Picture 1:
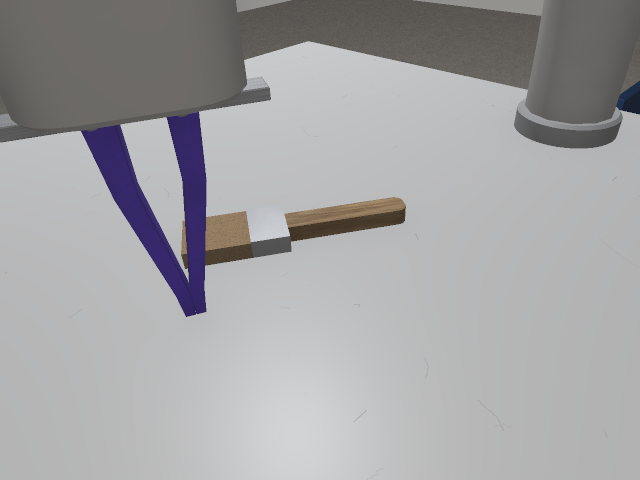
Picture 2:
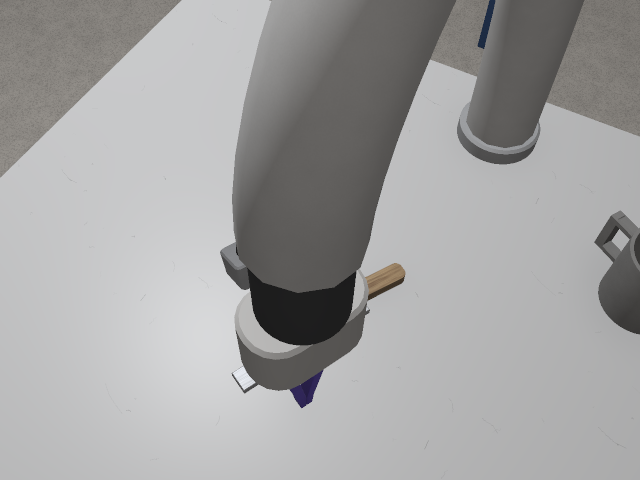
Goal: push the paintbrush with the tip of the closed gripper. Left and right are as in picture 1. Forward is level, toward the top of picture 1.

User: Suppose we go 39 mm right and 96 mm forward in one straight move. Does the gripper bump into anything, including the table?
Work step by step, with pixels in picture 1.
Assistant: Path of the gripper's tip: (195, 307) to (275, 212)
Height above the table: 8 mm to 8 mm
After 50 mm, a finger hits the paintbrush at (245, 244).
Answer: Yes
